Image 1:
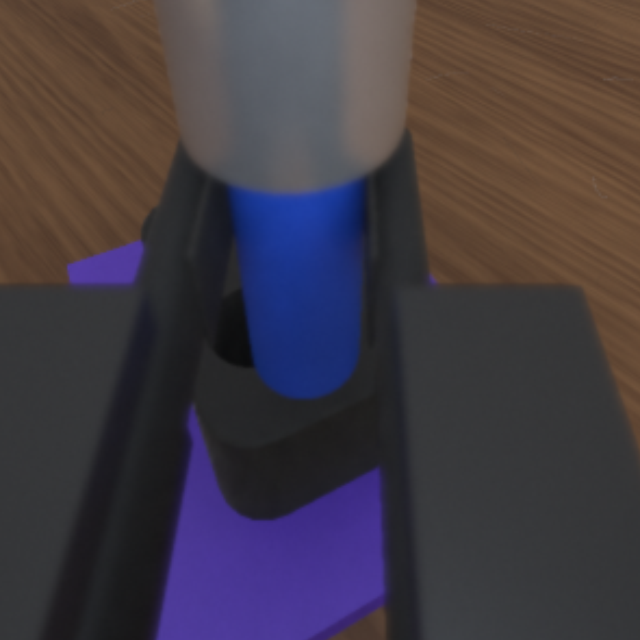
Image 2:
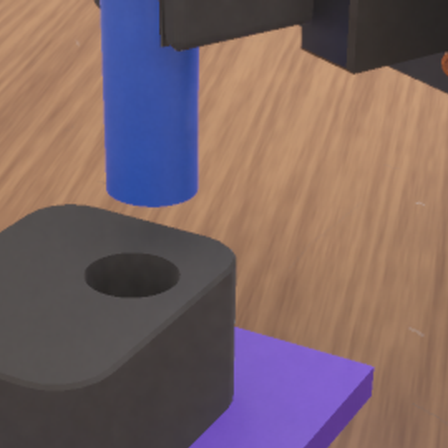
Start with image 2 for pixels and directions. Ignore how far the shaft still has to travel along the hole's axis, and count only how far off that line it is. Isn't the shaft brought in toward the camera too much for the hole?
No

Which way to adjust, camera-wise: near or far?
Near.

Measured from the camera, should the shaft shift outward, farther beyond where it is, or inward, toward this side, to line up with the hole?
Inward

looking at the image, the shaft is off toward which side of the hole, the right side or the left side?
the right side
